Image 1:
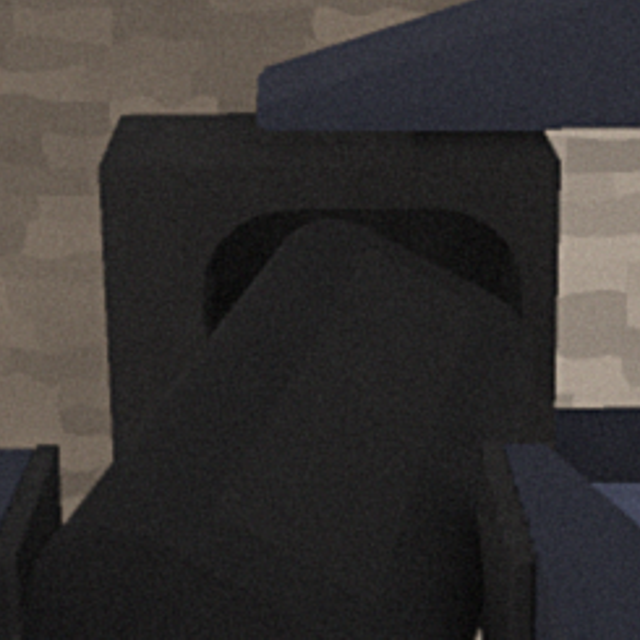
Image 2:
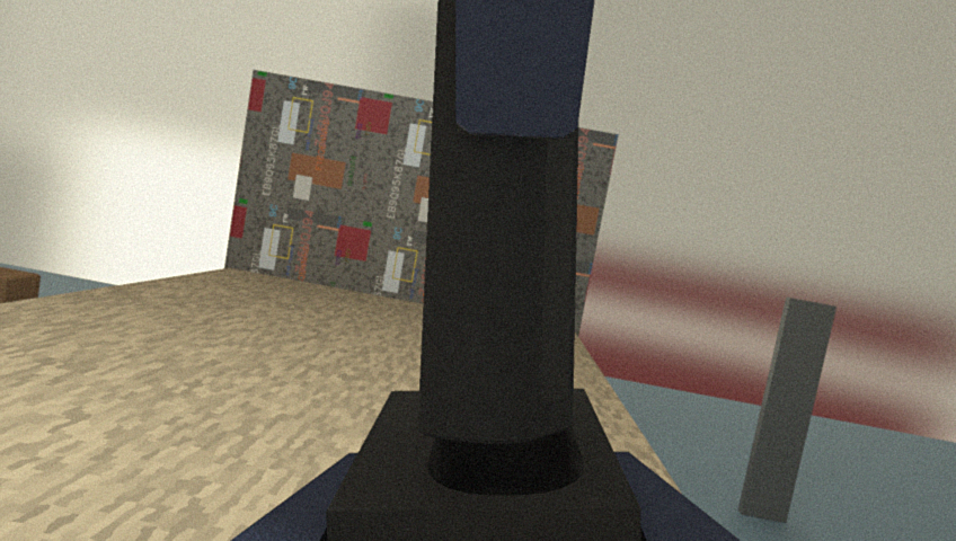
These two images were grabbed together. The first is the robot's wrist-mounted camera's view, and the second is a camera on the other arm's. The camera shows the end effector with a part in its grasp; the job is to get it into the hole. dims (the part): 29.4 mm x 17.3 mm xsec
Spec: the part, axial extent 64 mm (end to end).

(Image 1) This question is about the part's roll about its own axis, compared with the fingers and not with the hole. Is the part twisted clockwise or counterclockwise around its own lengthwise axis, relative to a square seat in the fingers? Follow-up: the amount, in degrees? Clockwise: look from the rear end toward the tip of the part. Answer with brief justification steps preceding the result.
Across its tip, its midline runs from (277, 264) to (516, 392)
Square in the fingers, that would run from (266, 317) to (529, 338)
So it's rolled about 25° clockwise
Answer: clockwise, 25°

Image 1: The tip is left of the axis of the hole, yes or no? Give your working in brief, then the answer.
Tip at (394, 327), hole at (362, 307)
Gap along the axis ≈ 3.5 mm
Pushed straight in, it lands at (392, 313)
Its miss has a component of 30.0 px right
Scale that way ≈ 9.21 px/mm
Offset = 30.0 / 9.21 = 3.3 mm
Answer: no

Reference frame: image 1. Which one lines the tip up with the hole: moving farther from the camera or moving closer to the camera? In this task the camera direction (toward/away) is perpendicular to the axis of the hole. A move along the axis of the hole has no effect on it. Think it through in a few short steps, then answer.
Image 1: tip at (394, 327), hole at (362, 307)
Image 2: tip at (499, 429), hole at (504, 443)
Let g be the gap along the axis, d the offset away from image 1's camera, and s the offset to the right in image 1
s ≈ 3.3 mm
In image 1 it looks 2.4 mm out along the axis: 0.41 g + 0.91 d - 0.02 s = 2.4
In image 2 it looks 2.0 mm out along the axis: 0.93 g - 0.04 d - 0.37 s = 2.0
Solving: g = 3.5 mm, d = 1.1 mm
Answer: closer

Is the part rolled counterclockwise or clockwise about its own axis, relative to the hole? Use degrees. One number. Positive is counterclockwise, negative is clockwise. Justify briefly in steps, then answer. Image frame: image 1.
Across its tip, its midline runs from (277, 264) to (516, 392)
Matched to the hole, that would run from (266, 316) to (529, 339)
So it's rolled about 25° clockwise
Answer: -25

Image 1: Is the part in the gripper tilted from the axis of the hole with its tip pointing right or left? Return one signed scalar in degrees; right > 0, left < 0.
+13

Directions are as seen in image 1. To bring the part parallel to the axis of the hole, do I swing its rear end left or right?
right

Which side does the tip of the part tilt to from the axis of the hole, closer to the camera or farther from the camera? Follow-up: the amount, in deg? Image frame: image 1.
farther, 4°

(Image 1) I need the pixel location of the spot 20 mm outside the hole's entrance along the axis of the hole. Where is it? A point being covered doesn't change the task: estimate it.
(369, 395)

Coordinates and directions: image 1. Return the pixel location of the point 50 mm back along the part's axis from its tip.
(276, 582)

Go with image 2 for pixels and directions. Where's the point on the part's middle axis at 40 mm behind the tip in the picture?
(508, 172)

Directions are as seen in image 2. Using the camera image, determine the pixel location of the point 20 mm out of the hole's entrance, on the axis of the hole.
(502, 318)

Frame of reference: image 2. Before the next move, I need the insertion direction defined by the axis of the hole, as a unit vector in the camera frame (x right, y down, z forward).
[0.02, 0.99, 0.12]

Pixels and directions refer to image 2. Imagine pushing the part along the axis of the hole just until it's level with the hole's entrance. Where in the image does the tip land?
(500, 451)

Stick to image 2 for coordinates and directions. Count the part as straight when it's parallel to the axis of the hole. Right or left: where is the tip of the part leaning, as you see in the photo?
left

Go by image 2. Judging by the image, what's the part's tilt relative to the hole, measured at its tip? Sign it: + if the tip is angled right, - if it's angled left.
-3°
